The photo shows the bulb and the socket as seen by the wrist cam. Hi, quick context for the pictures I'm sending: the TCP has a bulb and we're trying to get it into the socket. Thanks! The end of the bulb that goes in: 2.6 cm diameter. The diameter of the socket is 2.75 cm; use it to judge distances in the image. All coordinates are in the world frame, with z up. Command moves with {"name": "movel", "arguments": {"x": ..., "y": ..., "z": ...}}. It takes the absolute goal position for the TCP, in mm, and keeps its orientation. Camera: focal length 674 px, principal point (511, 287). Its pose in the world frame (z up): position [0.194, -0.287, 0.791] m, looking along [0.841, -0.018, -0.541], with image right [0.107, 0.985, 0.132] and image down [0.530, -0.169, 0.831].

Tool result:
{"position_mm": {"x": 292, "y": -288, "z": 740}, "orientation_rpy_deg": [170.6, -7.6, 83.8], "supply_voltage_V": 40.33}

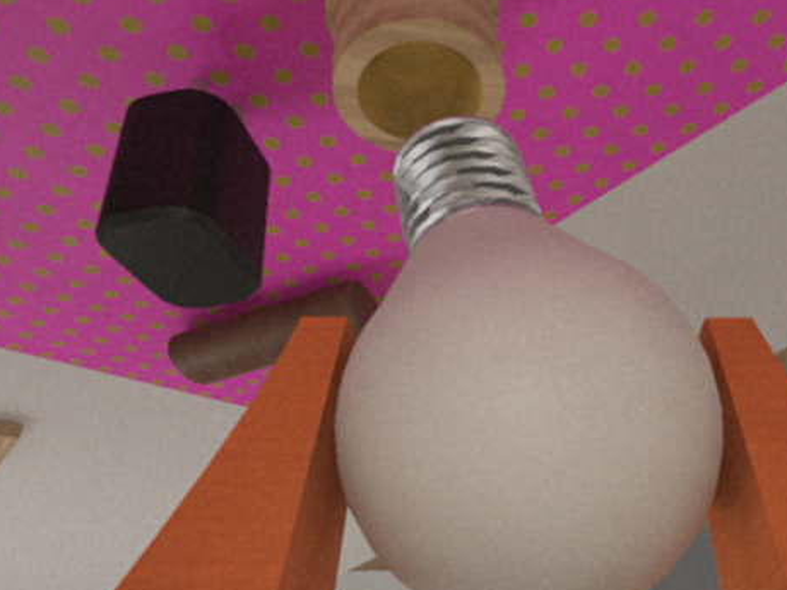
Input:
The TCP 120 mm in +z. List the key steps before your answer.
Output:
Now at {"x": 292, "y": -288, "z": 740}
Move by {"x": 0, "y": 0, "z": 120}
x: 292 + 0 = 292
y: -288 + 0 = -288
z: 740 + 120 = 860
Final answer: {"name": "movel", "arguments": {"x": 292, "y": -288, "z": 860}}
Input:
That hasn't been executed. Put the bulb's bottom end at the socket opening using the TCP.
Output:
{"name": "movel", "arguments": {"x": 292, "y": -294, "z": 718}}
